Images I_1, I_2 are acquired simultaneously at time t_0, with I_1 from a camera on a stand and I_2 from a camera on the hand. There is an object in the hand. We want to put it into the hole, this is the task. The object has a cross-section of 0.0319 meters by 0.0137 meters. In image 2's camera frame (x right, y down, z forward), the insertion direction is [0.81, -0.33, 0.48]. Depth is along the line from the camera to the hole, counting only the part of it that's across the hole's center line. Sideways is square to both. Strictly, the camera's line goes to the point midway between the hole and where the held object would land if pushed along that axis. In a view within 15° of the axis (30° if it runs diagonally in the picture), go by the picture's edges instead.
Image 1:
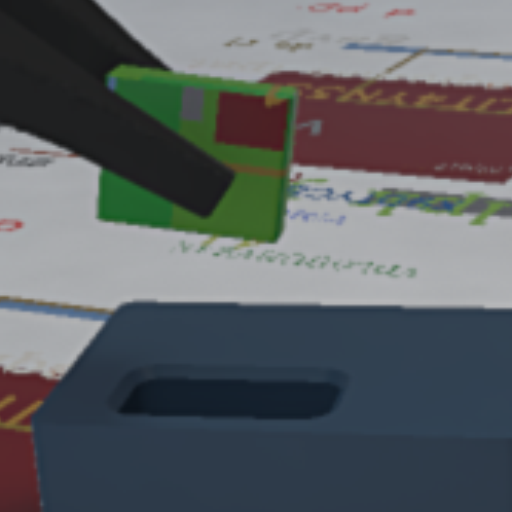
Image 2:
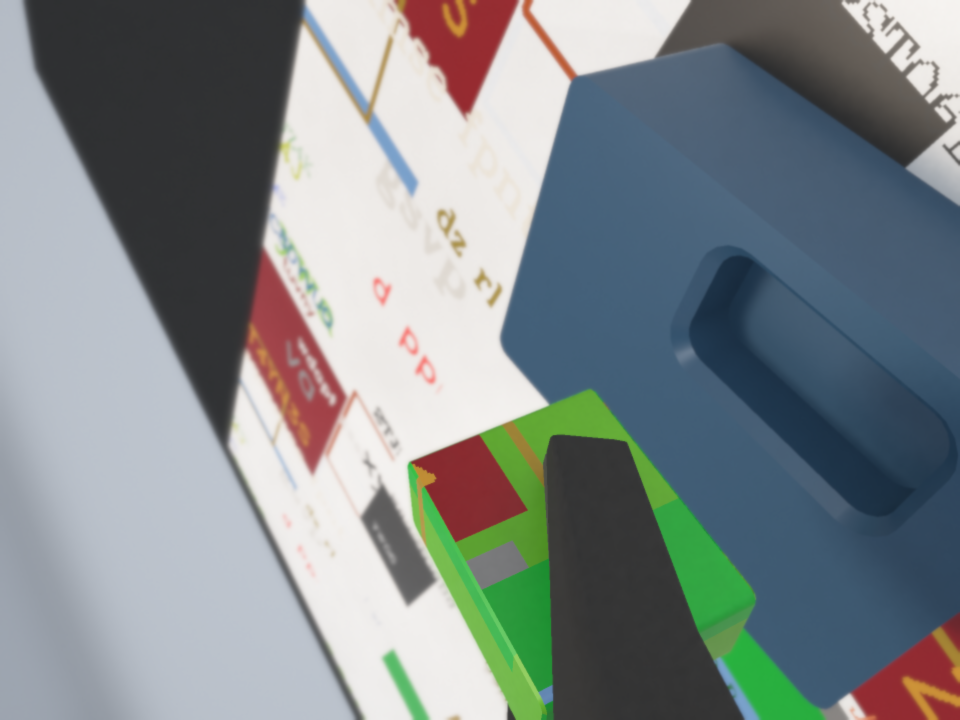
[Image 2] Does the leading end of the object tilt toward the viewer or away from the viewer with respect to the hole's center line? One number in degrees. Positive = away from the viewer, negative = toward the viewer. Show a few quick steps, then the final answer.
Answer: If it were straight, the object would be seen about 55° from end-on
It's seen about 65° from end-on
Its tail end leans 65 - 55 = 10° away from the viewer, so its leading end points toward the viewer
=> -10
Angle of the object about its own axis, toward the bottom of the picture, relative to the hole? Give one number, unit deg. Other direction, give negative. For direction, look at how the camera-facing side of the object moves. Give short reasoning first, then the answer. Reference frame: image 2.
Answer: Across its leading end, its midline runs from [585, 418] to [745, 627]
Matched to the hole, that would run from [587, 410] to [741, 633]
So it's rolled about 6° toward the top of the picture
=> -6
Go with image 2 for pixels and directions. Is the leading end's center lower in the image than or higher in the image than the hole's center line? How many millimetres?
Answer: 4.8 mm lower
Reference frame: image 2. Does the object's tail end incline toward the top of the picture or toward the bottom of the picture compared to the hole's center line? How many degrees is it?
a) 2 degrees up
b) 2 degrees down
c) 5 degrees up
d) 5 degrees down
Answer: c
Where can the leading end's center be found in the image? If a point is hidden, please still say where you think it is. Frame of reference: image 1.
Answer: [191, 225]
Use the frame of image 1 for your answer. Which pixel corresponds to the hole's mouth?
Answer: [228, 391]
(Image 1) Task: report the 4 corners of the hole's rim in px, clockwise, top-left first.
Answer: [140, 367], [344, 372], [322, 416], [110, 410]
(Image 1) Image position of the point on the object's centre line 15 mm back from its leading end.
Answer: [199, 139]
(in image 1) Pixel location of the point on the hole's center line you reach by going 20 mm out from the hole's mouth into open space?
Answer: [220, 285]
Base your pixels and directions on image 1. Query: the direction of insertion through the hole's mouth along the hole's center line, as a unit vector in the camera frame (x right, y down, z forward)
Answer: [0.05, 0.88, 0.47]
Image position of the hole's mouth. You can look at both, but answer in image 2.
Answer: [793, 388]
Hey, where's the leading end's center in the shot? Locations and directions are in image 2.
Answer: [657, 512]
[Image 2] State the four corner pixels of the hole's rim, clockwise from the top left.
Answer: [722, 245], [956, 446], [866, 535], [672, 345]
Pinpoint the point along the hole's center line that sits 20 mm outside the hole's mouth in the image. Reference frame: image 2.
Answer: [694, 444]
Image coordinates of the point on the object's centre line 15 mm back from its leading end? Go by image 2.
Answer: [547, 564]
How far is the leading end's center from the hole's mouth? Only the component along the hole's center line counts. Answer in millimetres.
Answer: 30.7 mm
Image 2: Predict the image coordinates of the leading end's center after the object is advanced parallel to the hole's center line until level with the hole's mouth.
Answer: [816, 416]
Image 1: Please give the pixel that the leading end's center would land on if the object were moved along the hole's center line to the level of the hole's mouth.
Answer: [204, 388]
